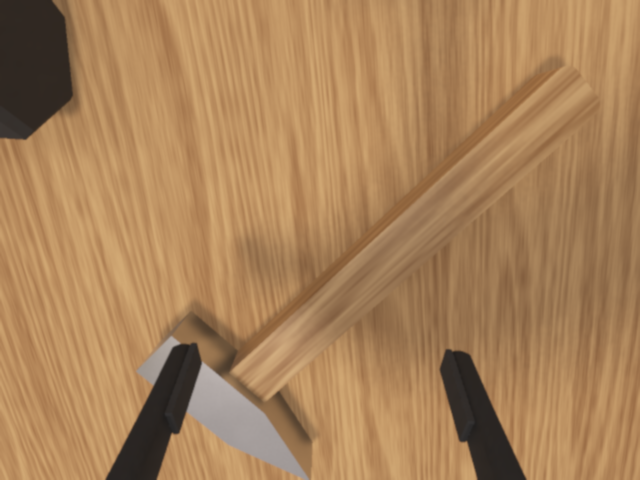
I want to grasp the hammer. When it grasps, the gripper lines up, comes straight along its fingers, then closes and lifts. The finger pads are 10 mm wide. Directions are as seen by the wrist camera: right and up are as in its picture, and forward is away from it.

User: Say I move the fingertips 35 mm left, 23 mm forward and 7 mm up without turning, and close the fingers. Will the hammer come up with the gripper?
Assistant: No.

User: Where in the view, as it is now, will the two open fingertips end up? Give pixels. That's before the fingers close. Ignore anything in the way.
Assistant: (125, 314) and (326, 319)

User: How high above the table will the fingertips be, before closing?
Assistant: 36 mm
